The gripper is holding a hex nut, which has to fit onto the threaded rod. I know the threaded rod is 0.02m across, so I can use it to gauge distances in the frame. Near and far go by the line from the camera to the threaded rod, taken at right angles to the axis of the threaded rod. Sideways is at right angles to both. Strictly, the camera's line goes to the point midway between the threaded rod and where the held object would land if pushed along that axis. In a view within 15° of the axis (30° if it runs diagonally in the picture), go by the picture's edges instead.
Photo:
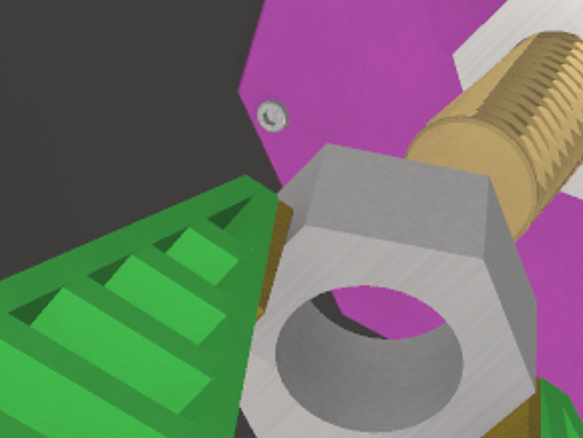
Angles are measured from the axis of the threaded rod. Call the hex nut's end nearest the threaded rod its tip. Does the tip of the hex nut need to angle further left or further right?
Further right
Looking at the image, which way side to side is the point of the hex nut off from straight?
Left
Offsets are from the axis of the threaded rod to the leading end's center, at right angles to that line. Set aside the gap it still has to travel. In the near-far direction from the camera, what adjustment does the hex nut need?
Move it nearer the camera.
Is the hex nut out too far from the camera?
Yes
